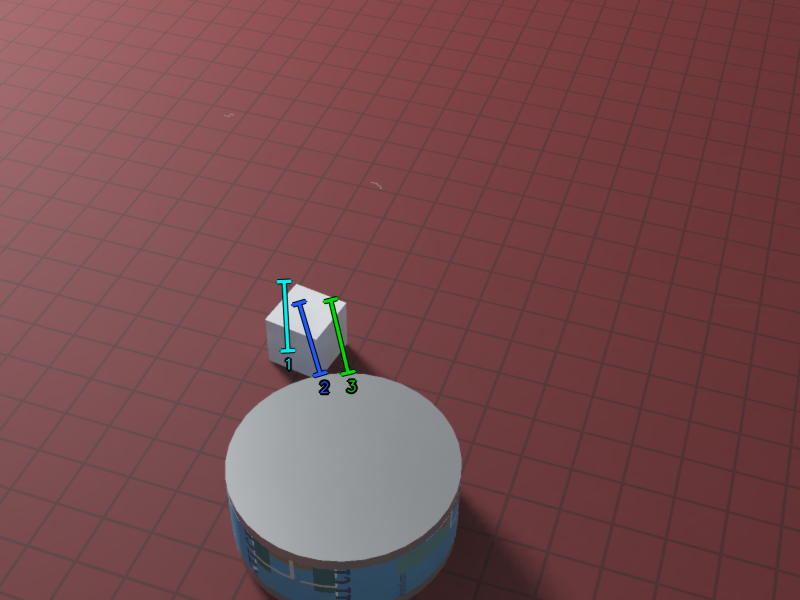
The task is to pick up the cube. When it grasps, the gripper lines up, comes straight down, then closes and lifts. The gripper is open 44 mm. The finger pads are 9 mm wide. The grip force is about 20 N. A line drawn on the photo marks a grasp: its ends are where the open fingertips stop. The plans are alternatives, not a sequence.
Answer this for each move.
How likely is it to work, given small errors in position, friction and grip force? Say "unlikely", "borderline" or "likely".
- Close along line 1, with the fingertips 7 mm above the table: unlikely
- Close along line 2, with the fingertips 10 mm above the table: likely
